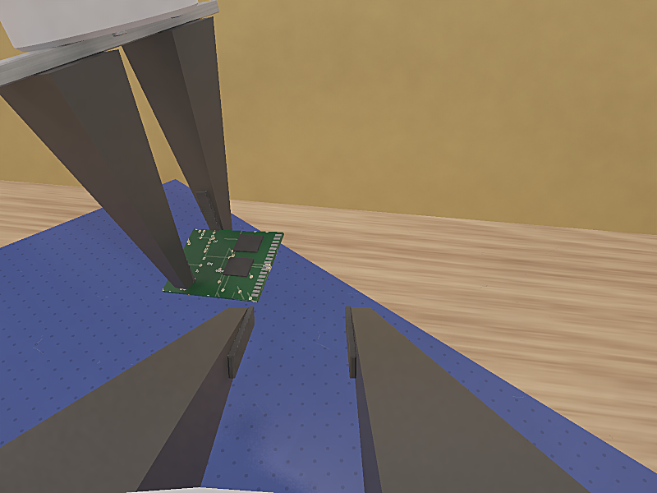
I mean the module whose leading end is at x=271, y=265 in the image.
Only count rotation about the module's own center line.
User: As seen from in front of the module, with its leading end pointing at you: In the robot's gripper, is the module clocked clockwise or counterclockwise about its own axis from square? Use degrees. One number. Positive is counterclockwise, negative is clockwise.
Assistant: 22
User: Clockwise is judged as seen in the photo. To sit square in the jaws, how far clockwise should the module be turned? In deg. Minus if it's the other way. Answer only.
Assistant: 22
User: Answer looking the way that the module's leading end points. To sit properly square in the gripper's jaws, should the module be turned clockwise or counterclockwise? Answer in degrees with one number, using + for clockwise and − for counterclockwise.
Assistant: -22
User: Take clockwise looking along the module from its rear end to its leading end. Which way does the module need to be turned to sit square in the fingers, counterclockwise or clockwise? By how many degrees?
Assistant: Counterclockwise, 22 deg
